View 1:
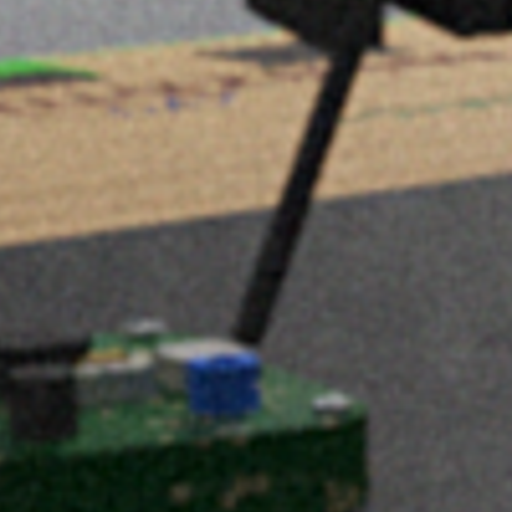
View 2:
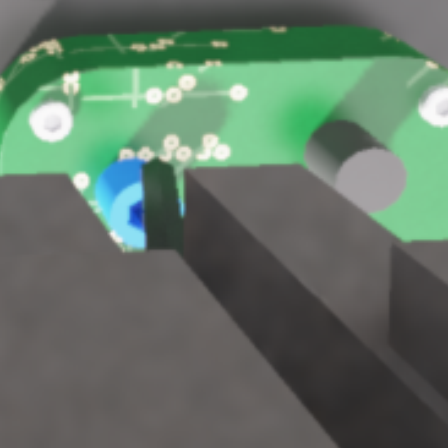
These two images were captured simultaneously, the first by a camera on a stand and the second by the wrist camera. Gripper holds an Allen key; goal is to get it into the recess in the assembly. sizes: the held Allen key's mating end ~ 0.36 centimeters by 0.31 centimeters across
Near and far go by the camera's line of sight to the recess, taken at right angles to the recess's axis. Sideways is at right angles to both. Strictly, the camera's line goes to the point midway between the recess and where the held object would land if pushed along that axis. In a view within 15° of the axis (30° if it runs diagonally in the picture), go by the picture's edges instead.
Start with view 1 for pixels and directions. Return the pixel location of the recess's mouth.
(223, 360)
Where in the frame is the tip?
(244, 343)
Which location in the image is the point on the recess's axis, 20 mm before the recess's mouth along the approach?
(217, 178)
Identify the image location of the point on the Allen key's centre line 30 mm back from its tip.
(335, 88)
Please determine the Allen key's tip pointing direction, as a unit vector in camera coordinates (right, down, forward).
[-0.33, 0.93, 0.17]
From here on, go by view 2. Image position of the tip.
(157, 173)
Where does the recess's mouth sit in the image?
(146, 214)
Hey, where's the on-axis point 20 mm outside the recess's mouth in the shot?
(221, 329)
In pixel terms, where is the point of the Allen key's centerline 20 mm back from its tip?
(163, 229)
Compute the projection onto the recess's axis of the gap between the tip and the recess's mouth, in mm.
2.7 mm
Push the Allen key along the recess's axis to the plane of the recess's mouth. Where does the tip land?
(148, 161)
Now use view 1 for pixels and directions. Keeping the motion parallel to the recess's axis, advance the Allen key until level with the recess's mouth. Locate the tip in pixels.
(245, 368)
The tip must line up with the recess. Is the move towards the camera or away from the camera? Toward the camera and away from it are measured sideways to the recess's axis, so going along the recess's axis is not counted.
away
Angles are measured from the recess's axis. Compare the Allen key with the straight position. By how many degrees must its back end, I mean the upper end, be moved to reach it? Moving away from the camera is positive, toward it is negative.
+7°
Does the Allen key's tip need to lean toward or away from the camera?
It needs to lean toward the camera.
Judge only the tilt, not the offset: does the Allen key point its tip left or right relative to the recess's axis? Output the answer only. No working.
left
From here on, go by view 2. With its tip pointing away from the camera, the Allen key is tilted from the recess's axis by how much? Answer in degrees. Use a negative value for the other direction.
21
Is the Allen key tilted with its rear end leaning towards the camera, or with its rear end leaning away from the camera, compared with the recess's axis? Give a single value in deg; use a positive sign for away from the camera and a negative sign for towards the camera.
-21
